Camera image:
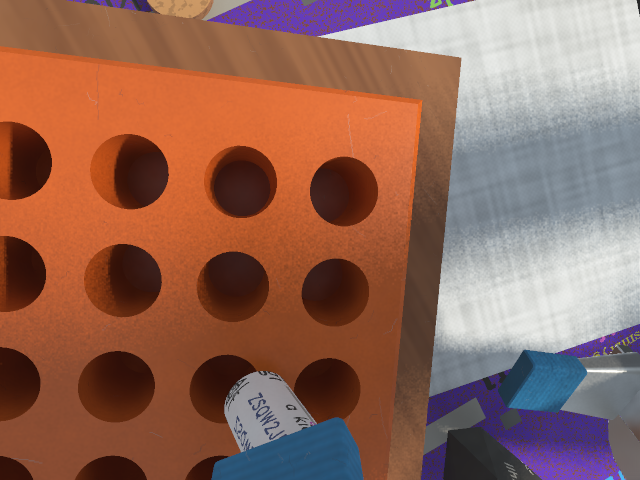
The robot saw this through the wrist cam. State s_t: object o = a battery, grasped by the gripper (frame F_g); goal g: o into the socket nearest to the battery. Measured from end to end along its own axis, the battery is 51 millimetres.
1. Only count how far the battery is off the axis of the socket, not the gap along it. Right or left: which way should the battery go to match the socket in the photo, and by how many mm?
Left, 6.7 mm
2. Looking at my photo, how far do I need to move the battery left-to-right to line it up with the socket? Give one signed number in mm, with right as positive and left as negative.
-6.7 mm
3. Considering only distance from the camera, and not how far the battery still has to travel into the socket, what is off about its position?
It is too far from the camera
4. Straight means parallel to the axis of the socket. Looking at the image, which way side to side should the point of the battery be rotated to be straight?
Right
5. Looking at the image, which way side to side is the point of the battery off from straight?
Left
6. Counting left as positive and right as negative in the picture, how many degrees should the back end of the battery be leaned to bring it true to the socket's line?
16°
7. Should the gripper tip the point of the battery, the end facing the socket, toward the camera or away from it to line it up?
Away from it
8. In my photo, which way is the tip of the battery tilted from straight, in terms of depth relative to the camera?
Toward the camera
